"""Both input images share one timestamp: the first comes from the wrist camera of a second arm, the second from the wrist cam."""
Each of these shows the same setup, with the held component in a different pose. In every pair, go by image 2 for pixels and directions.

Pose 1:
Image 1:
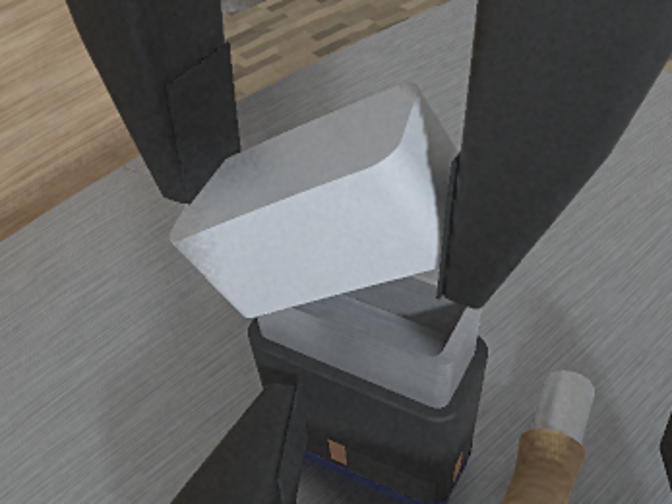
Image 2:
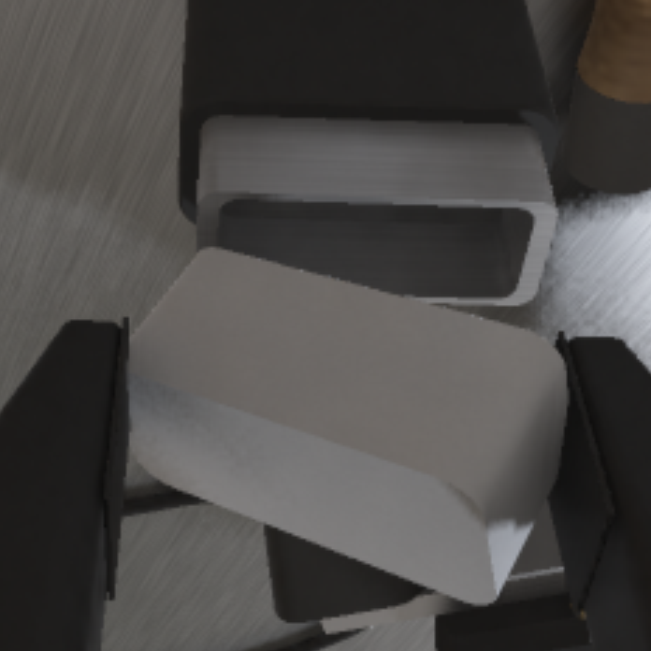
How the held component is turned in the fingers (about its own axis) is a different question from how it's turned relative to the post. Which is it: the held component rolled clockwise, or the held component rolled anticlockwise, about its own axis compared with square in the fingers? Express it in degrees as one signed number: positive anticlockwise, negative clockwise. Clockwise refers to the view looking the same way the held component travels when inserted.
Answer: 17

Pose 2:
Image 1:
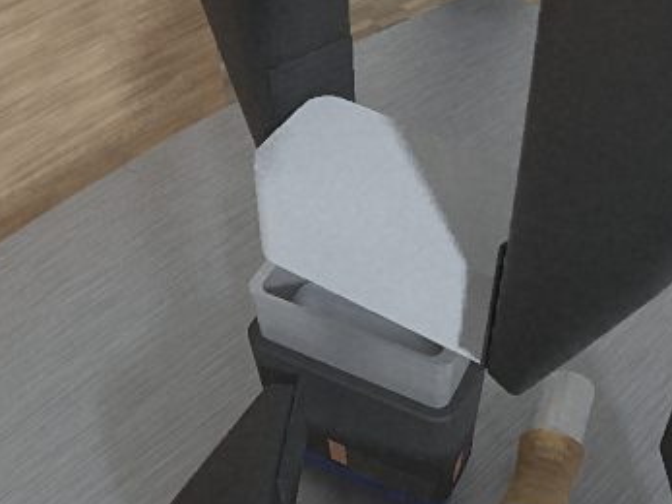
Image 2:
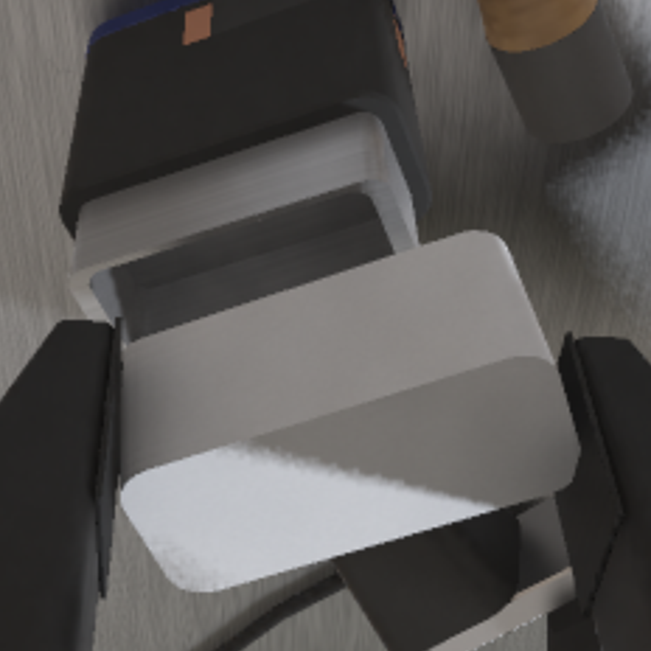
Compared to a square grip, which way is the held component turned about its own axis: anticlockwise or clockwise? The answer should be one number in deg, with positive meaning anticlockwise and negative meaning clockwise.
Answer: 22

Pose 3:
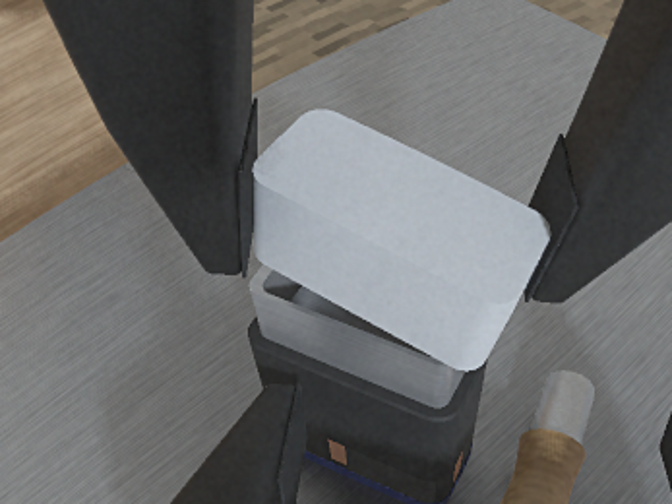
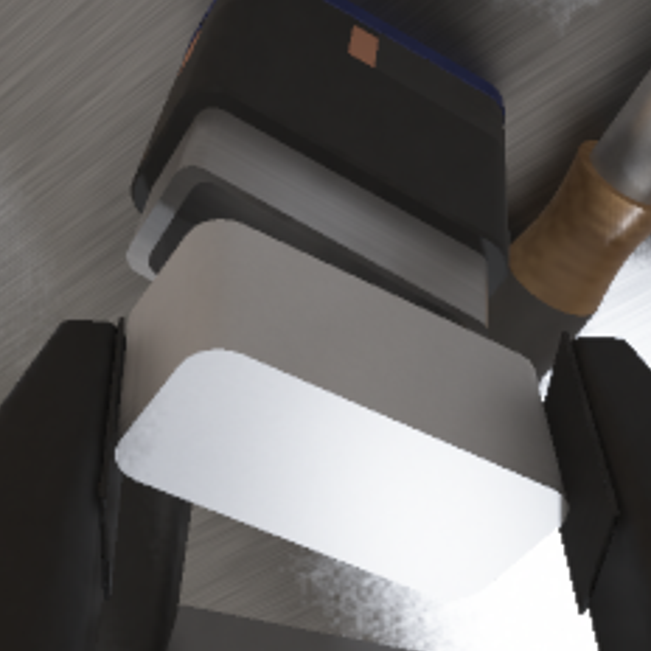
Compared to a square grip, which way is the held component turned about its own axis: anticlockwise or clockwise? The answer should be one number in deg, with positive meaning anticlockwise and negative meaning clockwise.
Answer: -29

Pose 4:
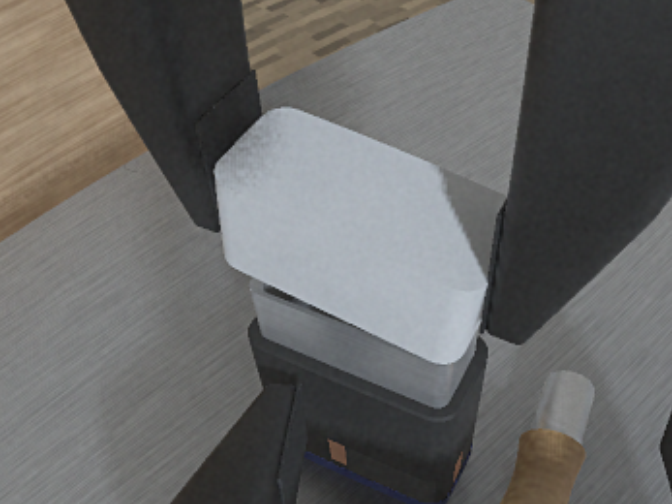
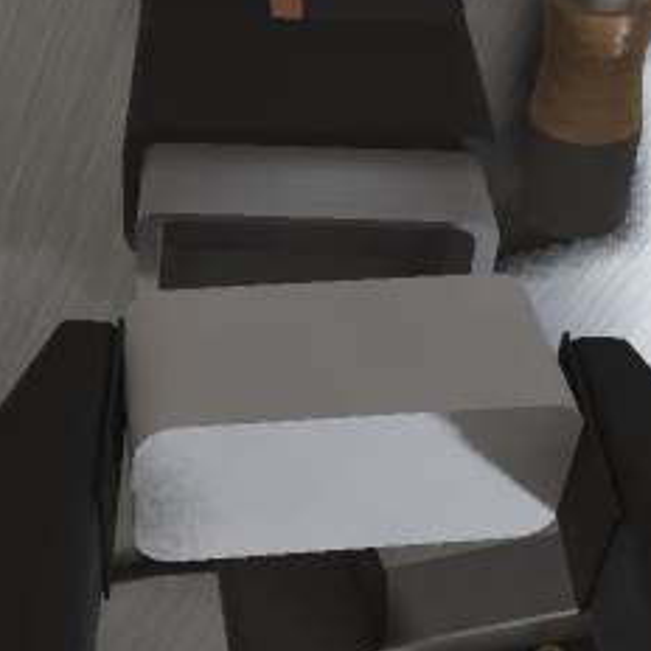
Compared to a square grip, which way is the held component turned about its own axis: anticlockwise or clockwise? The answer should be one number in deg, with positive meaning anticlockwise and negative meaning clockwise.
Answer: 0
